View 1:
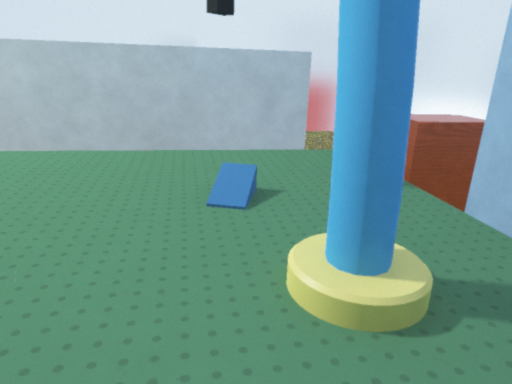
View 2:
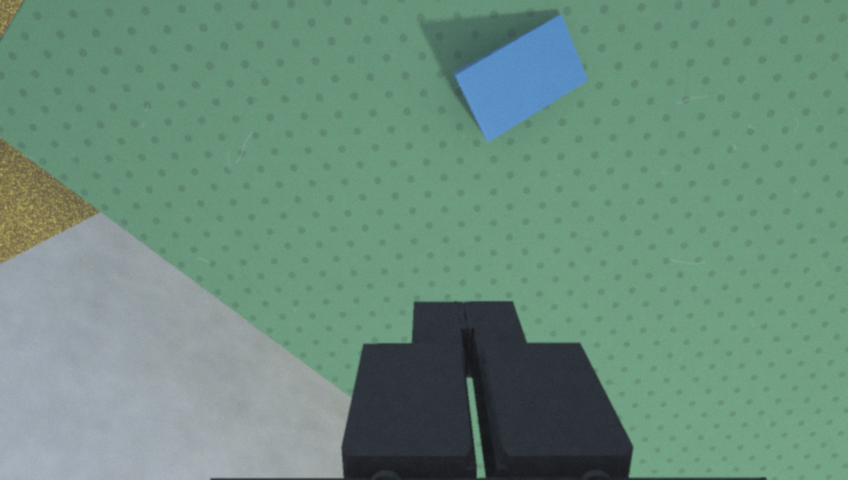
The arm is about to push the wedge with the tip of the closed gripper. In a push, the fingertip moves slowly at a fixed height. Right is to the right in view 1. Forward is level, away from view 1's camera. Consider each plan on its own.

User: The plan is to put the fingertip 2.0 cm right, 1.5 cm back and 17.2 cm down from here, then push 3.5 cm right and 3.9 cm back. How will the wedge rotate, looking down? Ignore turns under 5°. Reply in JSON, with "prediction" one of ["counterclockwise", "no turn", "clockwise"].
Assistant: {"prediction": "clockwise"}

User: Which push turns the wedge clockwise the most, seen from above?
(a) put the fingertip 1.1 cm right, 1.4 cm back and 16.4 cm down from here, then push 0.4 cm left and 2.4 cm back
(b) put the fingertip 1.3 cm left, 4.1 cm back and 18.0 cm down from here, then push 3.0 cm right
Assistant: (b)

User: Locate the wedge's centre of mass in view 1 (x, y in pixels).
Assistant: [235, 185]

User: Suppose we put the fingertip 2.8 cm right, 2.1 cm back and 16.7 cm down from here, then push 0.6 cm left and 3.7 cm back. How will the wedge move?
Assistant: It slides along with almost no turn.

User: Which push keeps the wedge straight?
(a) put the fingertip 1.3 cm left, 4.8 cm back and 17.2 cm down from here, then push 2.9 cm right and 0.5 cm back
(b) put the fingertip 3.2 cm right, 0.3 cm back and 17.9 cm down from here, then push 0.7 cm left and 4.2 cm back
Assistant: (b)

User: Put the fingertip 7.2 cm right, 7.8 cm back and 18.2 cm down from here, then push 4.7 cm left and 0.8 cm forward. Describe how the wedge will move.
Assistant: It slides, and turns clockwise by about 25° (seen from above).
